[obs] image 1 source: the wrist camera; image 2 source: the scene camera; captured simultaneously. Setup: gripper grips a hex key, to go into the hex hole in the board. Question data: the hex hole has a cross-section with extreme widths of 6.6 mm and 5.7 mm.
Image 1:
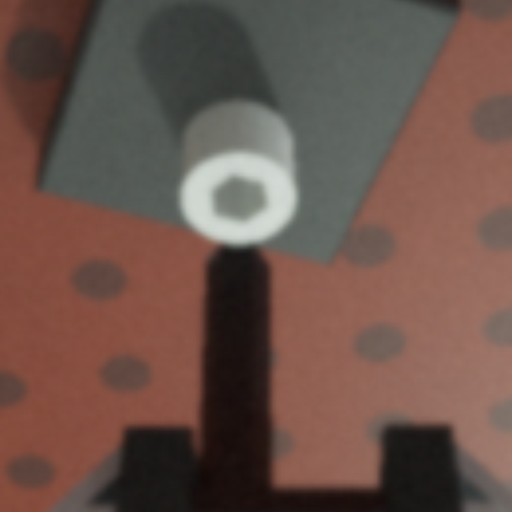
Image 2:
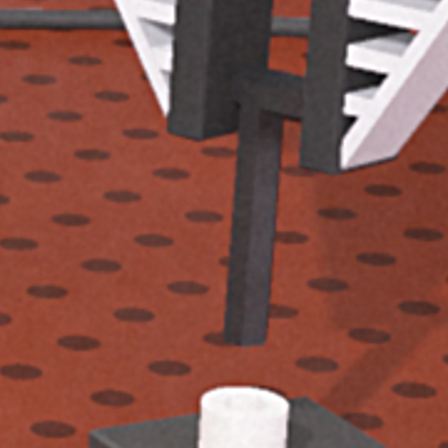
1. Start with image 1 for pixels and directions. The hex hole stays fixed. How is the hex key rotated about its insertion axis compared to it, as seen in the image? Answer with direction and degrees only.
counterclockwise 20 degrees
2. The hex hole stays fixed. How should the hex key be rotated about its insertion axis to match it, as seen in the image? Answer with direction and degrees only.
clockwise 20 degrees
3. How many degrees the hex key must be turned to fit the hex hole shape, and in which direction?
20° clockwise
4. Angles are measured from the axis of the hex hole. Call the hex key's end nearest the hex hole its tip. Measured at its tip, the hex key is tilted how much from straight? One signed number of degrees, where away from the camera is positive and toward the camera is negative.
+3°
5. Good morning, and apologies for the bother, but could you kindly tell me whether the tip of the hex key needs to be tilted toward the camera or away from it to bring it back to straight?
Toward
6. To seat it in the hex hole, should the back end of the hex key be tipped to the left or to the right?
right
